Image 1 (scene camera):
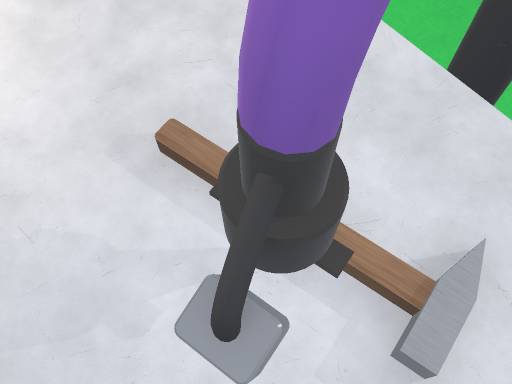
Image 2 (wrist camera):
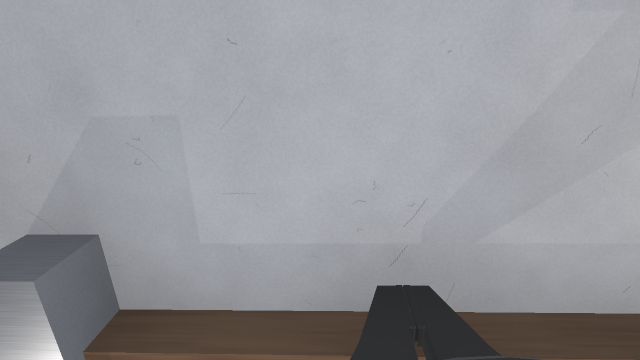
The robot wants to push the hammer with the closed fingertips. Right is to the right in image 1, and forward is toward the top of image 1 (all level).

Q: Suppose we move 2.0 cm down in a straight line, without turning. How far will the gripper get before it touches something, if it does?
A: About 1.0 cm
